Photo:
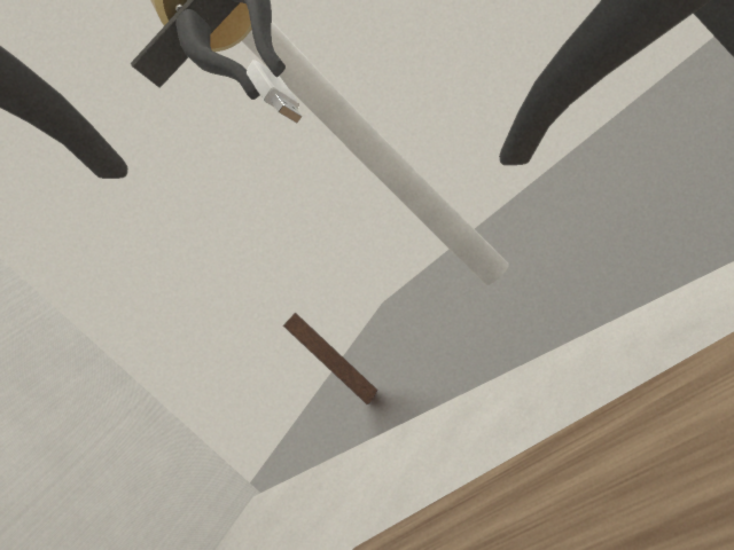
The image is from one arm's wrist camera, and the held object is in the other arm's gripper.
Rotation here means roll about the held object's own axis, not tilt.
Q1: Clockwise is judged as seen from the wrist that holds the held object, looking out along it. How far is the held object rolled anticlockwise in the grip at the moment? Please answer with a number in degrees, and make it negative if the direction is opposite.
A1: -11.6
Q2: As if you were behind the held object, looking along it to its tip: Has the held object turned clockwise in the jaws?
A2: yes
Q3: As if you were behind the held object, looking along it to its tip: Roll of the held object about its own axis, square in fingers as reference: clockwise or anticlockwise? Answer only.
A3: clockwise
